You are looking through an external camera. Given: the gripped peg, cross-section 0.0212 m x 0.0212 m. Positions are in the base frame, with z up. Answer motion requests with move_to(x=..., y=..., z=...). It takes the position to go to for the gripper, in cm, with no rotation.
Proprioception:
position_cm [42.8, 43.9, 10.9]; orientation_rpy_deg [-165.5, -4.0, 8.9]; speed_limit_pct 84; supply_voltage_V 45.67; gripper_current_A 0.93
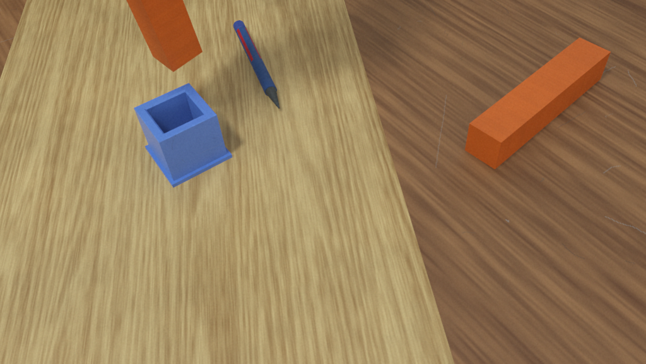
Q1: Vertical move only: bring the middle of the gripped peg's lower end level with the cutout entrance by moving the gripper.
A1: move_to(x=42.8, y=43.9, z=9.8)
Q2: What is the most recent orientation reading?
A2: [-165.5, -4.0, 8.9]
